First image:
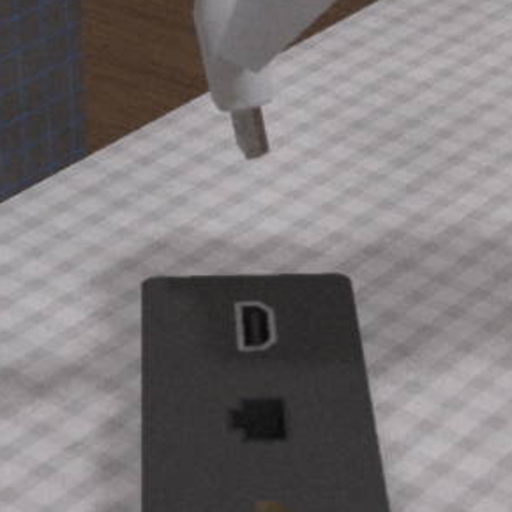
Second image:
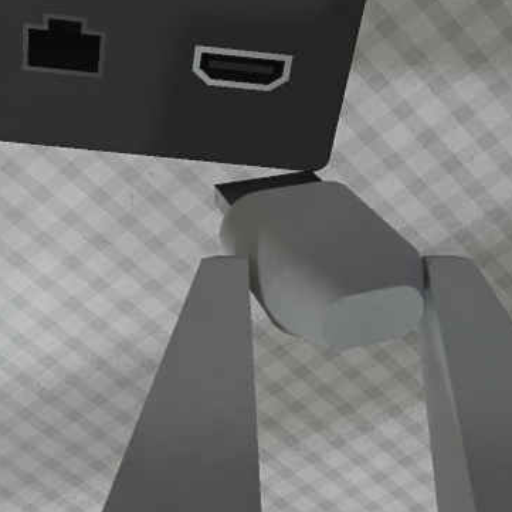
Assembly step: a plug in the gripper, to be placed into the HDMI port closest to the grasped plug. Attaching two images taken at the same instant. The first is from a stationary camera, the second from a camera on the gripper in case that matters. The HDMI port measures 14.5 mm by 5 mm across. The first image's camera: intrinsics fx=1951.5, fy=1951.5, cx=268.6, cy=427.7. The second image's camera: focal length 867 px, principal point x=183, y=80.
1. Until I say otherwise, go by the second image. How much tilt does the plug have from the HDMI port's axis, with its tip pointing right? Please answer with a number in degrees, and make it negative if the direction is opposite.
-18
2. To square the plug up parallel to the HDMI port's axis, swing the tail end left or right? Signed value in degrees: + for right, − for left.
-18
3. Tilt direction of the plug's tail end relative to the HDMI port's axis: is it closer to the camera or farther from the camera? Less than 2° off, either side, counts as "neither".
closer
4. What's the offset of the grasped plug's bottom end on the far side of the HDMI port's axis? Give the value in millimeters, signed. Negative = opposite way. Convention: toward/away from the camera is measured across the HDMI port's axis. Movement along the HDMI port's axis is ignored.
0
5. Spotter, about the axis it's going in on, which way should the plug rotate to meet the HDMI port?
Clockwise
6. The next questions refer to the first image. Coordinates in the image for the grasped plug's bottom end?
x=254, y=150
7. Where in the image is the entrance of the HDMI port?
x=255, y=325
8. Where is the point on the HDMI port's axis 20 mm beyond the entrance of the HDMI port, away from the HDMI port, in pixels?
x=256, y=233
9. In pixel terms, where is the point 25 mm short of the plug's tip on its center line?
x=224, y=11
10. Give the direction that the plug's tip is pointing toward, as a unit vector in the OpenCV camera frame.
[0.20, 0.92, 0.34]
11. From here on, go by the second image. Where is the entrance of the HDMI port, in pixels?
x=241, y=69
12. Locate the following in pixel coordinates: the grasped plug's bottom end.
x=262, y=191
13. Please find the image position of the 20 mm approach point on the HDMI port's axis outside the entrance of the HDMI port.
x=248, y=129
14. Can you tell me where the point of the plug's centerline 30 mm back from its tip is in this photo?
x=367, y=311
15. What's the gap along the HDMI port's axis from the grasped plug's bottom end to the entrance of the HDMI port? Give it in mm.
37 mm
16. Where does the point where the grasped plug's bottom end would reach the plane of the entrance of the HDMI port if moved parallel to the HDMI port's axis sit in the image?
x=246, y=67
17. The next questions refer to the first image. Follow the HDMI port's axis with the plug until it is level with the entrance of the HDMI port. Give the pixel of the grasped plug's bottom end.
x=253, y=323
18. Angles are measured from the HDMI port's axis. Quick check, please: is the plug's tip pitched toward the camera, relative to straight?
Yes
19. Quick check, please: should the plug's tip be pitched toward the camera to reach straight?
No
